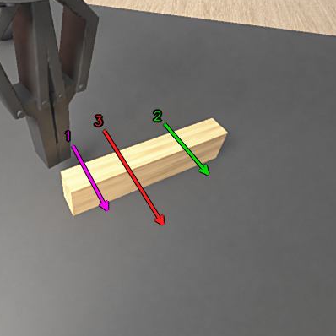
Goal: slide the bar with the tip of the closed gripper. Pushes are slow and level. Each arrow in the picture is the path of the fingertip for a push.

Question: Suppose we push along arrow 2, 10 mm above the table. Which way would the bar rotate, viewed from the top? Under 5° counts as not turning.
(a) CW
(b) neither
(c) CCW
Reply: a
